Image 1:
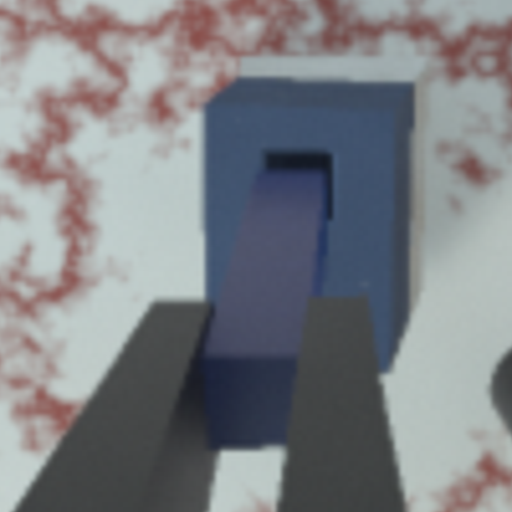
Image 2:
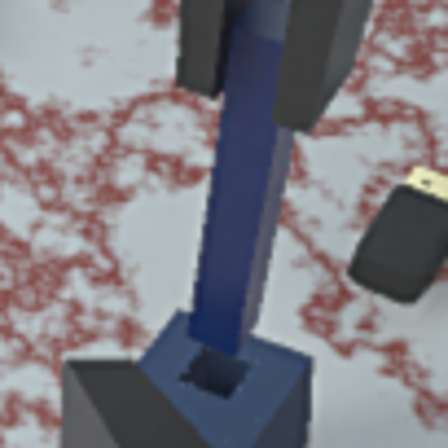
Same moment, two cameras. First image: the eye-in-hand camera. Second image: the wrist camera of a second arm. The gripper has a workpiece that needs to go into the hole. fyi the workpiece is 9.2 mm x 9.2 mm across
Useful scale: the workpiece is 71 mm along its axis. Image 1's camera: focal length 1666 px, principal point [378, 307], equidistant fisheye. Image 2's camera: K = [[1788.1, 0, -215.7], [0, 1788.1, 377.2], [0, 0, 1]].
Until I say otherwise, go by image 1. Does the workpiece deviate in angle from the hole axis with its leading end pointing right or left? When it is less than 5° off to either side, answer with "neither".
left
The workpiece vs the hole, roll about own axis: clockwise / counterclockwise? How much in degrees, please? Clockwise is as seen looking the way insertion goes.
2° counterclockwise
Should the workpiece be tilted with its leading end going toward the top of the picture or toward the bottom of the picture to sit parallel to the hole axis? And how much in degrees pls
1° down
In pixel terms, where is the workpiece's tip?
[291, 205]
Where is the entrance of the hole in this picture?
[298, 185]
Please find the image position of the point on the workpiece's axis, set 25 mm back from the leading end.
[281, 259]
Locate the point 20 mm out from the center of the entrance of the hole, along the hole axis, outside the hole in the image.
[271, 221]
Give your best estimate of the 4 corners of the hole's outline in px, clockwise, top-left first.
[264, 150], [333, 153], [332, 220], [264, 217]
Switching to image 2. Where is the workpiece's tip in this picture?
[222, 329]
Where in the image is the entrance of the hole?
[216, 371]
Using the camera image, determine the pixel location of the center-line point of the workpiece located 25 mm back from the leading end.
[239, 232]
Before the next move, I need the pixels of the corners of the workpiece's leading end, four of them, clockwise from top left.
[209, 301], [258, 322], [235, 358], [185, 337]
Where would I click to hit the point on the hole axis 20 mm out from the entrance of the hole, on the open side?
[216, 292]
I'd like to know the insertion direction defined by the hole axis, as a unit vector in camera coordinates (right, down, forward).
[0.18, 0.67, 0.72]
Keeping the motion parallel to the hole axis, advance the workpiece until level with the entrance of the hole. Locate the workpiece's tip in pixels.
[222, 373]
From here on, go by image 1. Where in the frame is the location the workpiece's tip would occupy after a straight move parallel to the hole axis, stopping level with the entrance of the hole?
[306, 186]
